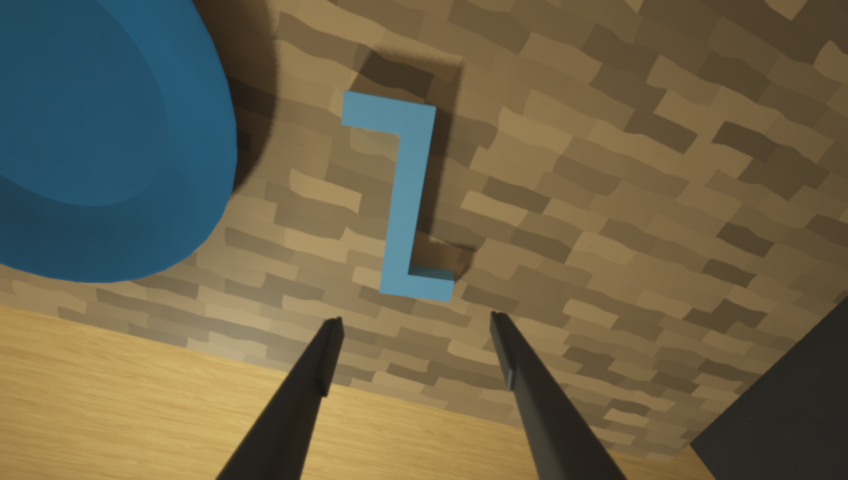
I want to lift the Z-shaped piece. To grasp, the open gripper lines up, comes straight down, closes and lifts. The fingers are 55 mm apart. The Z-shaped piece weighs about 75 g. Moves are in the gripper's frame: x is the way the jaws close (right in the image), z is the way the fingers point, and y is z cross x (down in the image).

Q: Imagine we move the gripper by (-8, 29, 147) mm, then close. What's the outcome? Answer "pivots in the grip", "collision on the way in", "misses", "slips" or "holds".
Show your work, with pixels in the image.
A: Open fingertips: (373, 236) and (440, 234)
Their height above the table: 5 mm
Way in: clear.
The fingers overlap it by 12 mm from their tips.
Width at the pads: 22 mm
Once gripped, the pads press on it about 10° from head-on.
Weight: about 75 g
Center of mass: (404, 207), 25 mm horizontally from the middle of where it's gripped
The pads can hold that.
Answer: holds
